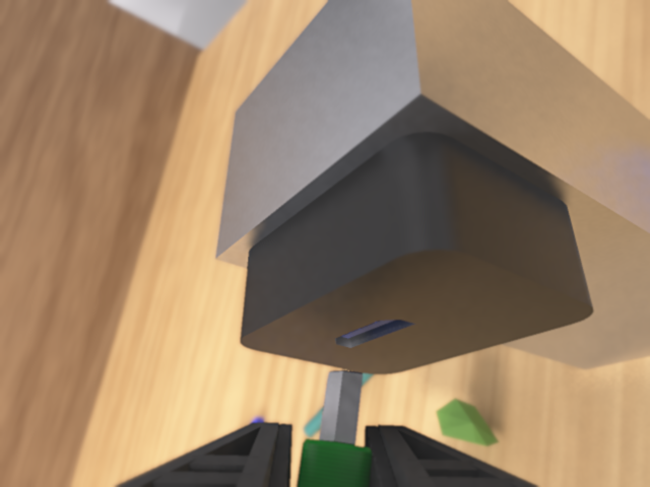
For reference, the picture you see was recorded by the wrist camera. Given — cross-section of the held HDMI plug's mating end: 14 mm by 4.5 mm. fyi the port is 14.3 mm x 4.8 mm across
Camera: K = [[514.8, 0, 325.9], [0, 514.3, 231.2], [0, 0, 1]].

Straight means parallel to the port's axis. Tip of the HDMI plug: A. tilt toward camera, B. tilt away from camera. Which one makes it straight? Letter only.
B

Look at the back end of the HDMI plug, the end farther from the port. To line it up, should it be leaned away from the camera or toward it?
Toward it

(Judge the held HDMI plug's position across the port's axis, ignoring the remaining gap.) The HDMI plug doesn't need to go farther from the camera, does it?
No, it doesn't.

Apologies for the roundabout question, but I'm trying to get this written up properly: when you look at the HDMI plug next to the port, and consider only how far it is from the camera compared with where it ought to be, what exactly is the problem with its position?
It's too far from the camera

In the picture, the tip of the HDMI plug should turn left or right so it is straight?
left

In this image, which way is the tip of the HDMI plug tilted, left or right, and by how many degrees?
Right, 7.3 degrees

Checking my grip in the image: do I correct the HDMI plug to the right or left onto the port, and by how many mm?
Right, 3.7 mm
